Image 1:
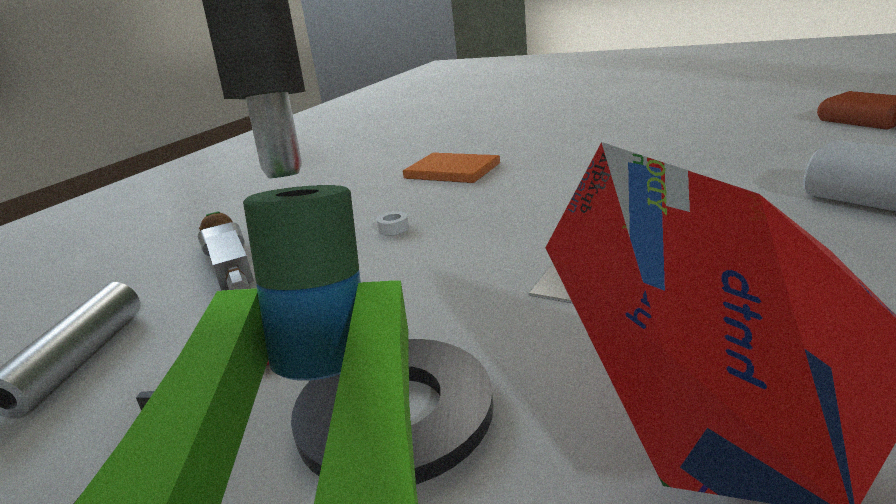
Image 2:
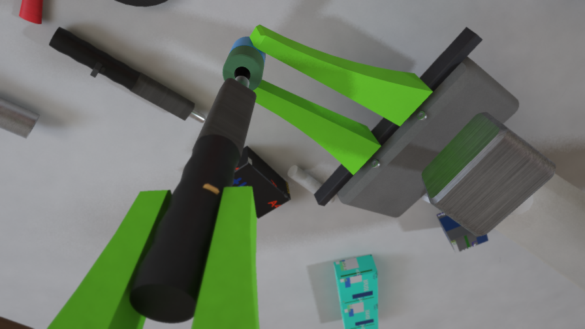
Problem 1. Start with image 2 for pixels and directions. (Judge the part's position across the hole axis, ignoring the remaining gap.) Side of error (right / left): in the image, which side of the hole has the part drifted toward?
Right
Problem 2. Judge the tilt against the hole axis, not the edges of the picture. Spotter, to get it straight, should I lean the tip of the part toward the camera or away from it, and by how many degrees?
Away from the camera, 4°
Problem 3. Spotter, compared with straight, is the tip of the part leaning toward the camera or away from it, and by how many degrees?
Toward the camera, 4°
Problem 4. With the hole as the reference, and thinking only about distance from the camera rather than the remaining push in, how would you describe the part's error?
Further from the camera than the target
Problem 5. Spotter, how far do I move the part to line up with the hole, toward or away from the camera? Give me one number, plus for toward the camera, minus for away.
+1.4 mm
